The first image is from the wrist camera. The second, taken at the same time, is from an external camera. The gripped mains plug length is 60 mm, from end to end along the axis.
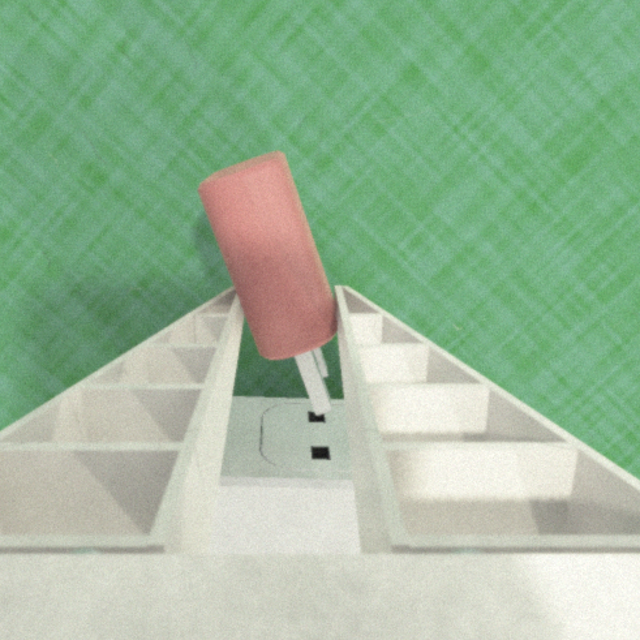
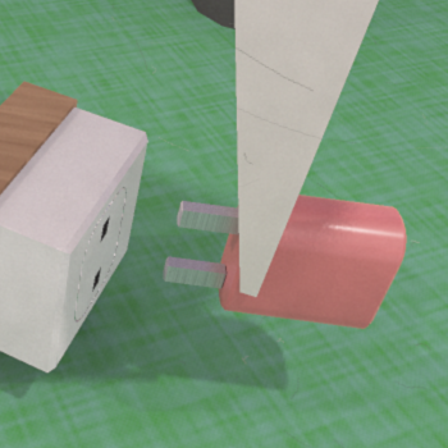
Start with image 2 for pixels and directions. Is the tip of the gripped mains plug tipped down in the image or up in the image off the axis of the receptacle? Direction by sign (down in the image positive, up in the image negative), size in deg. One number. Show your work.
Tip at [171, 241]
50 mm back along its center line: [345, 265]
If it were straight, that would be at [346, 310]
The difference has a component of 44.4 px up in the image
At about 3.6 px/mm, that's 44.4 / 3.6 = 12.3 mm
Its back end leans asin(12.3 / 50) = 14° that way, so its tip points down in the image
Answer: 14
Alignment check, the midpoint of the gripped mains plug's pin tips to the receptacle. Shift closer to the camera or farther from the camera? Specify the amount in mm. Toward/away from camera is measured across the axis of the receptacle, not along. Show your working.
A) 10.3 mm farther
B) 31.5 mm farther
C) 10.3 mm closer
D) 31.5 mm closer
Image 2: tip at [171, 241], receptacle at [100, 255]
Image 1: tip at [322, 390], receptacle at [318, 433]
Let g be the gap along the axis, d the offset away from image 2's camera, and s the offset downward in image 2
s ≈ -11.4 mm
In image 2 it looks 17.5 mm out along the axis: 0.98 g + 0.21 d = 17.5
In image 1 it looks 0.4 mm across the axis (right is positive): -0.76 d + 0.65 s = 0.4
Solving: g = 20.1 mm, d = -10.3 mm
Answer: A
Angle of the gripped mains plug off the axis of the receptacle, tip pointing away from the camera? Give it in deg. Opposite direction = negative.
-16
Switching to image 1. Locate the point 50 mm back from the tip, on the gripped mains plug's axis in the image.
[256, 205]
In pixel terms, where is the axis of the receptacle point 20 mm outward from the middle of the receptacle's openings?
[322, 368]
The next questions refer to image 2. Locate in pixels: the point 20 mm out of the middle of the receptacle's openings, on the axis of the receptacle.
[161, 280]
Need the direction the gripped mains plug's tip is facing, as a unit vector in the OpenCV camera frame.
[-0.99, -0.13, 0.02]
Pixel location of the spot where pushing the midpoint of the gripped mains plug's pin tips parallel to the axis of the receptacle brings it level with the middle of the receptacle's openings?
[107, 216]
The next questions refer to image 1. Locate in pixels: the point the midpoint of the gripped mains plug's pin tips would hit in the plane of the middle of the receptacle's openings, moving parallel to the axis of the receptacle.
[318, 460]
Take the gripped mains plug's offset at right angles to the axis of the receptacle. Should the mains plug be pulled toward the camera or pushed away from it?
pushed
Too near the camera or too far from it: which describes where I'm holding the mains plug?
Too near the camera.
